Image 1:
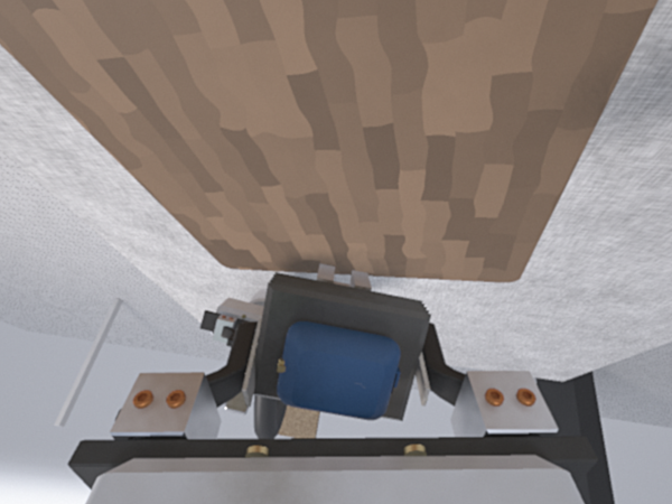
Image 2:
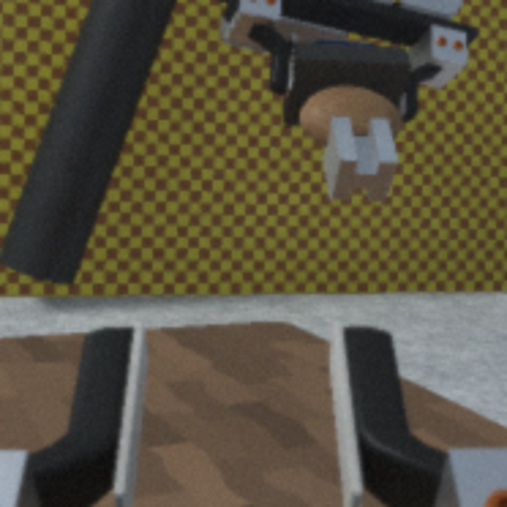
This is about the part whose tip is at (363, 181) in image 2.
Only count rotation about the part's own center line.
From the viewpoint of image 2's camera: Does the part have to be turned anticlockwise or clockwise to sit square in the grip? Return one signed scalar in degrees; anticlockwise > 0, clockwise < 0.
-11
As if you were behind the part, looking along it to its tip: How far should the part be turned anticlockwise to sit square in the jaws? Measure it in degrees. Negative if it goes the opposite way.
11
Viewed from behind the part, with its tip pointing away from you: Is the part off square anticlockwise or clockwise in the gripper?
clockwise
